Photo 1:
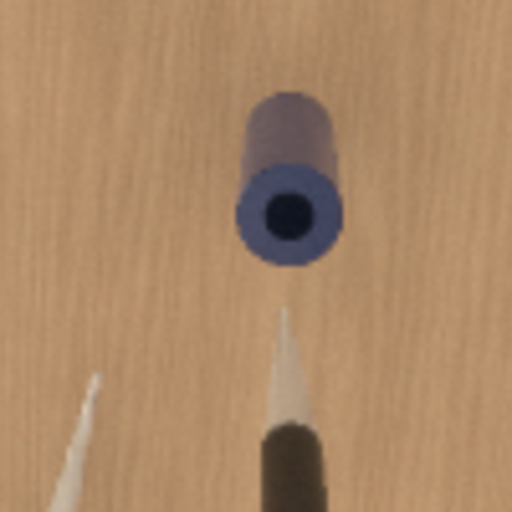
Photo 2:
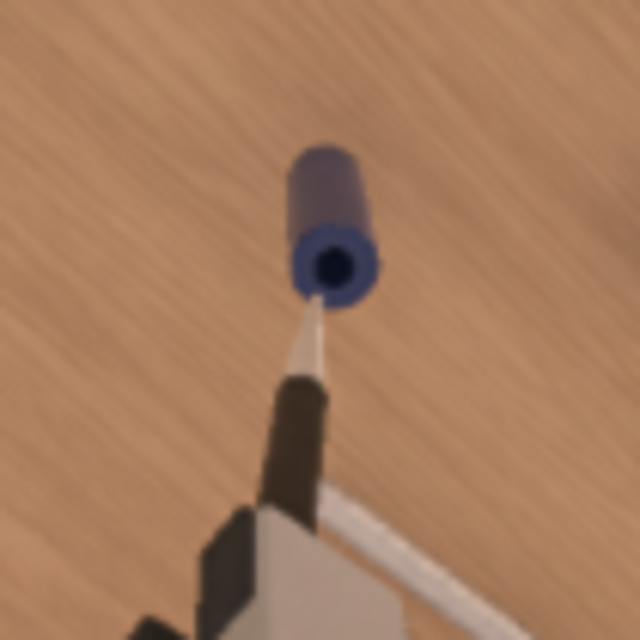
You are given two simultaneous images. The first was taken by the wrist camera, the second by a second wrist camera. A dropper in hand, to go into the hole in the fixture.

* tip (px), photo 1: (284, 312)
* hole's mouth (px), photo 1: (289, 216)
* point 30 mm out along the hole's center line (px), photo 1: (289, 274)
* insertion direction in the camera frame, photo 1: [-0.01, -0.37, 0.93]
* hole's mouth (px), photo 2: (334, 267)
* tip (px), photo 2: (315, 299)
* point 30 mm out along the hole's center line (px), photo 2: (341, 329)
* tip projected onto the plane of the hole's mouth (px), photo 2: (311, 244)
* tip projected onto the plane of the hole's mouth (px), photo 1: (284, 254)
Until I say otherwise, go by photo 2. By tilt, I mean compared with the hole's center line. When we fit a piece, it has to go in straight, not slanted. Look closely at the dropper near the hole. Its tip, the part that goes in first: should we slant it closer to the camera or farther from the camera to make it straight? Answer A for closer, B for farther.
A
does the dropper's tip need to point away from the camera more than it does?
no
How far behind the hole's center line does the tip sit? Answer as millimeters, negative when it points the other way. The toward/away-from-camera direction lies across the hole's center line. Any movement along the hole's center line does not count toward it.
-4.8
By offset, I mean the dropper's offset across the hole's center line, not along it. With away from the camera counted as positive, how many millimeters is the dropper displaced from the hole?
-4.8 mm
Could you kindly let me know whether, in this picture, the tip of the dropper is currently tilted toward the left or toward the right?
The tip is tilted toward the right.
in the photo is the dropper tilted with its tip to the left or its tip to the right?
right
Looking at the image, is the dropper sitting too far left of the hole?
Yes
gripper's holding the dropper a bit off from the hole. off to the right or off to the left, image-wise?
to the left
